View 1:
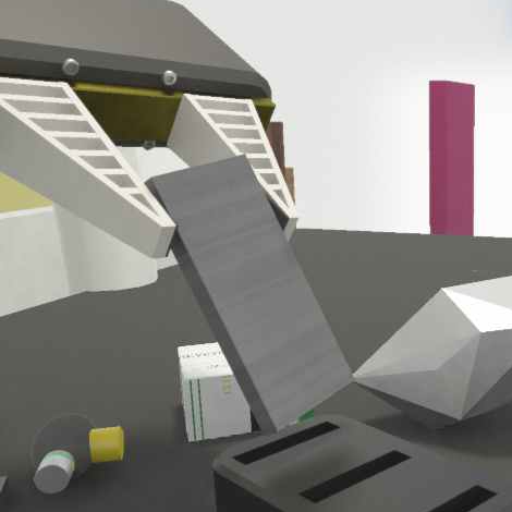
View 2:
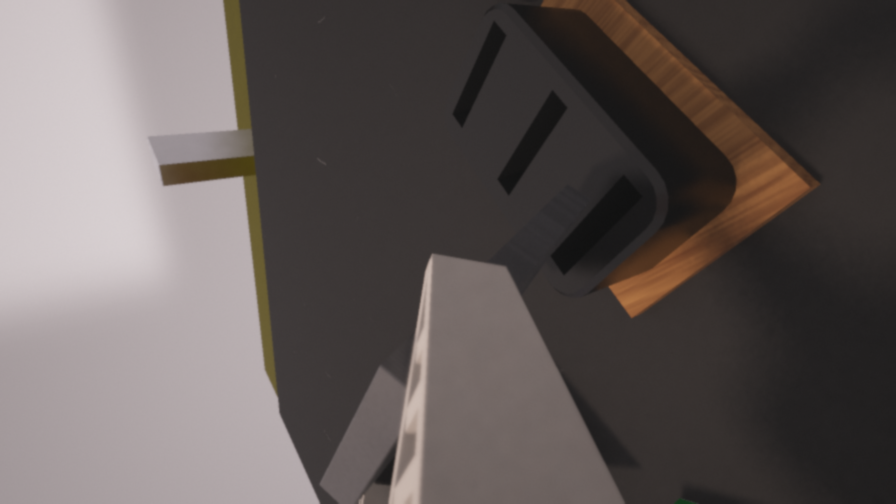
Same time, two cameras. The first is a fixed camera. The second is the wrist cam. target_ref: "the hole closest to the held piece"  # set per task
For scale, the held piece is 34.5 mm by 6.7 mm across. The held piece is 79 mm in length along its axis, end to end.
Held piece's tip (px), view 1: [312, 406]
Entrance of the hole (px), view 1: [288, 441]
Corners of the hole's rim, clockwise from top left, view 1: [231, 457], [326, 421], [341, 427], [245, 465]
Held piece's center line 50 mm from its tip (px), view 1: [238, 256]
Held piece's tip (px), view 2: [544, 241]
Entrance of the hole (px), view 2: [591, 229]
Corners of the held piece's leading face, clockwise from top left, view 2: [567, 183], [590, 198], [524, 291], [505, 278]
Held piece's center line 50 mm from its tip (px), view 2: [457, 341]
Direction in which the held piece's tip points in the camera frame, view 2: [0.50, -0.39, 0.77]
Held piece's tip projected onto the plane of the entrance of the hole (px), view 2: [570, 234]
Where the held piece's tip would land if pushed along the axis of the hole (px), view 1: [313, 438]
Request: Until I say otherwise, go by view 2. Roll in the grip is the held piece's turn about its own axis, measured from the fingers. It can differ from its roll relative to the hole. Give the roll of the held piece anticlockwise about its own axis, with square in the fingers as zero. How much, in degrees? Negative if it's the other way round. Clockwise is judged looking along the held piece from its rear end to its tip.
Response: -2
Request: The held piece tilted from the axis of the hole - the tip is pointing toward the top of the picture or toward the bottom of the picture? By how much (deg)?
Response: Up, 16 degrees
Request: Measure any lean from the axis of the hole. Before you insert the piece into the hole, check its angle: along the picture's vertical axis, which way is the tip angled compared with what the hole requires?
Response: Up
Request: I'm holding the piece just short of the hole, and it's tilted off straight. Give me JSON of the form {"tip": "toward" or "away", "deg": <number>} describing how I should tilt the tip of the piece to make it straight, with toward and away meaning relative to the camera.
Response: {"tip": "toward", "deg": 21}
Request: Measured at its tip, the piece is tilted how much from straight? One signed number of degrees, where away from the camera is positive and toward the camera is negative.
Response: +21°
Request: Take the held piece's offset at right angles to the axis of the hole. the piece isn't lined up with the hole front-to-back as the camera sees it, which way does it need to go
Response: forward, toward the camera
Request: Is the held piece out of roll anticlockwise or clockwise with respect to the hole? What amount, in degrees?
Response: Anticlockwise, 8 degrees
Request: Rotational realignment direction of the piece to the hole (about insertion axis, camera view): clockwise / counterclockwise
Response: clockwise
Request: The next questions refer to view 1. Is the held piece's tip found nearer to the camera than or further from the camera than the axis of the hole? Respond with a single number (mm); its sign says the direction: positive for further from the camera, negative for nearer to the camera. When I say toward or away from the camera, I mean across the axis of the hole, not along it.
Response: +1
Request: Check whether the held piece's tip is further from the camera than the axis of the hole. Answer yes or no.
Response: Yes
